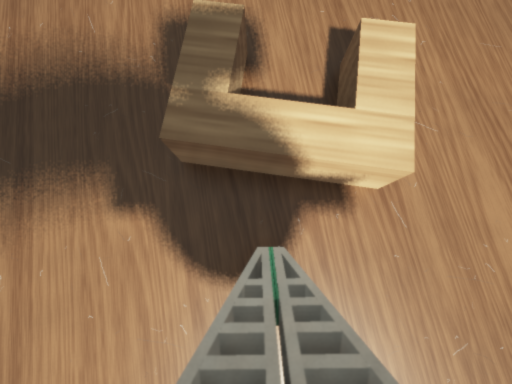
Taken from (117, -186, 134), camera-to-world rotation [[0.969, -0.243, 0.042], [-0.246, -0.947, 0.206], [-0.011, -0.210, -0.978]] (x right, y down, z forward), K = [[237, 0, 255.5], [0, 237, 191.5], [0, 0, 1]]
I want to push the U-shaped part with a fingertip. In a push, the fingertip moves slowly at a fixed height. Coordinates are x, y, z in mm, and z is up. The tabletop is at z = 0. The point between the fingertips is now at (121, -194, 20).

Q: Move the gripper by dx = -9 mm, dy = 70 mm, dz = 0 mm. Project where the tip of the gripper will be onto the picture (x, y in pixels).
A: (218, 126)

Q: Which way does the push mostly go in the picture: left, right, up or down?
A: up

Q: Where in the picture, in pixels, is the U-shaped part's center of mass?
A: (287, 109)

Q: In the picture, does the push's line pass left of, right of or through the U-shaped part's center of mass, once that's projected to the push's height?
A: Left of it

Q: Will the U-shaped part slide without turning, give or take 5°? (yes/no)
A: no
